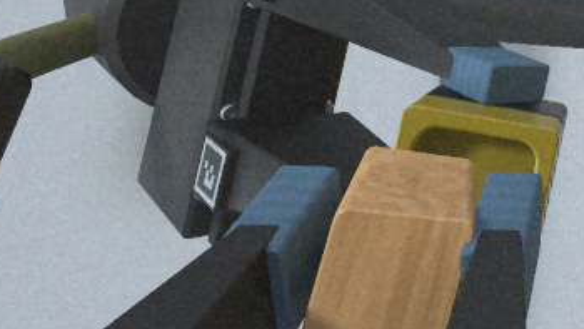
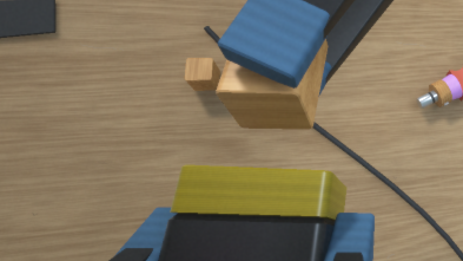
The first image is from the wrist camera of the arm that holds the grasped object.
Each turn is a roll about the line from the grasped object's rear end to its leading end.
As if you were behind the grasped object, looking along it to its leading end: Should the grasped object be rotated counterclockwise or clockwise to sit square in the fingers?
counterclockwise
